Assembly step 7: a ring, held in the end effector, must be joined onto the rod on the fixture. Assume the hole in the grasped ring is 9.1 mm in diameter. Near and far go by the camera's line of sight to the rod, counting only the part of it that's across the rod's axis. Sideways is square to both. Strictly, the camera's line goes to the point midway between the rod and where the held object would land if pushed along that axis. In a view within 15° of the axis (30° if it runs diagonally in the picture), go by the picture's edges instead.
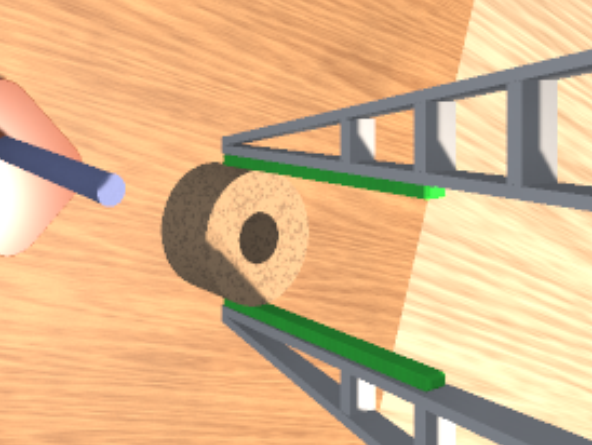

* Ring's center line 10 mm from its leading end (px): x=249, y=235
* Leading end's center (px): x=211, y=224
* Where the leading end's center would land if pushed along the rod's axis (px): x=116, y=187

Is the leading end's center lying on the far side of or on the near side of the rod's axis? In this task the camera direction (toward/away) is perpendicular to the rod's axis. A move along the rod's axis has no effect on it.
Far side
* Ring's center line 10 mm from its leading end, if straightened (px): x=248, y=238
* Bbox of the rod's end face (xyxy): [97, 173, 125, 206]
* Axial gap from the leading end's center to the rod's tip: 33.0 mm

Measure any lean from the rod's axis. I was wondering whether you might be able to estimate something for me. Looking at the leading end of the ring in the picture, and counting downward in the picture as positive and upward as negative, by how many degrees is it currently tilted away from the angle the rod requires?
+3.6°

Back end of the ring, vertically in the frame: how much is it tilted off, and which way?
3.6°, up
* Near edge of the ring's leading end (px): x=164, y=205
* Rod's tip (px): x=111, y=190
